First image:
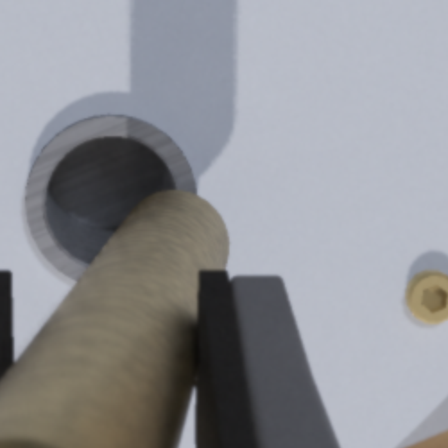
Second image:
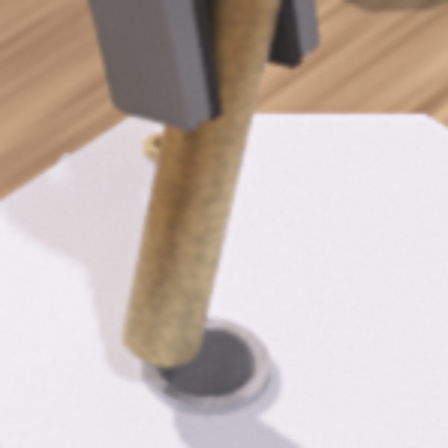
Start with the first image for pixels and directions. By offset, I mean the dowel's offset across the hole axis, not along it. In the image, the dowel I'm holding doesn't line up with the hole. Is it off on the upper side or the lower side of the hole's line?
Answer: lower
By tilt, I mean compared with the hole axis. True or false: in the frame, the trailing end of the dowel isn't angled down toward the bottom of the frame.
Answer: True
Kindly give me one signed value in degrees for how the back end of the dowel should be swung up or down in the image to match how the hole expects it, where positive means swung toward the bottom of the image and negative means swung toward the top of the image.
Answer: +2°
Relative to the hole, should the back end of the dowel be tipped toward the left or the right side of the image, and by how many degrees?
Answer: Toward the right side, 9 degrees
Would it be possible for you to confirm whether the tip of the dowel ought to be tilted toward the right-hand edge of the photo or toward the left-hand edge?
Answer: It ought to be tilted toward the left-hand edge.
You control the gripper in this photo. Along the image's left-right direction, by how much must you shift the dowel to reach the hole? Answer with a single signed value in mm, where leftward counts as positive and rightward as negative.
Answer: +5 mm
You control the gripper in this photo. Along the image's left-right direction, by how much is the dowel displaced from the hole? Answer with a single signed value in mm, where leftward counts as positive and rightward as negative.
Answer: -5 mm
